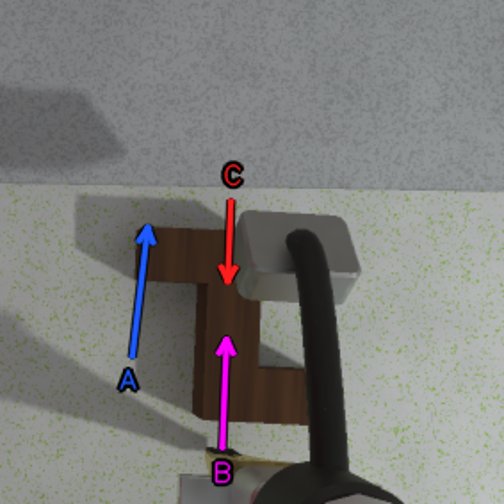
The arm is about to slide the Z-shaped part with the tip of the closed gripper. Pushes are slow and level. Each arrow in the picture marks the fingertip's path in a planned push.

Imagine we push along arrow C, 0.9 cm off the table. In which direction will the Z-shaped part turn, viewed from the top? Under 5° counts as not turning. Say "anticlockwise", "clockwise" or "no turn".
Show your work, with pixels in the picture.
The push goes from (230, 201) to (227, 281).
In the picture, it goes mostly down.
The center of mass is at (226, 324).
The push's line passes through the center of mass.
Pushing down, through the center of mass, slides it with almost no turn.
Answer: no turn
